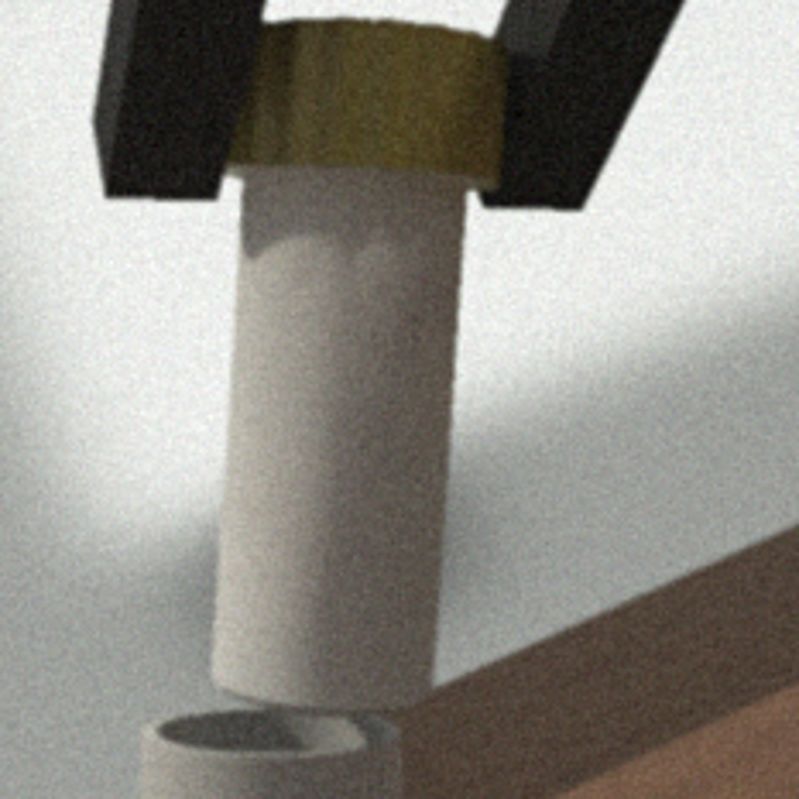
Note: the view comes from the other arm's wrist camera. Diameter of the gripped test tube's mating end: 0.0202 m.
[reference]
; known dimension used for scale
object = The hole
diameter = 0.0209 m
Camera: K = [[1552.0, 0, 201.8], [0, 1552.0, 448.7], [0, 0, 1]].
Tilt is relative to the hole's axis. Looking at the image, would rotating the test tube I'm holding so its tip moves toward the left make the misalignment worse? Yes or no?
Yes
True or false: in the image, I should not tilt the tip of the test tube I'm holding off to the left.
True
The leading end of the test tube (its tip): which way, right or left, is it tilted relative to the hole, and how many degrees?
Left, 4°
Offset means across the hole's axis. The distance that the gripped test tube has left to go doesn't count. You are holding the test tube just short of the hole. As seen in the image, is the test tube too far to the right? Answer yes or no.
Yes
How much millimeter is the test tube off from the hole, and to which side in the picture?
4.7 mm to the right
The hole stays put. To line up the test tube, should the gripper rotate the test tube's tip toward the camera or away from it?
Rotate the tip 4° toward the camera.
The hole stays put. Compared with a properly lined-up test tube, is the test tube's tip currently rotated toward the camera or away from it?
The tip is rotated 4° away from the camera.
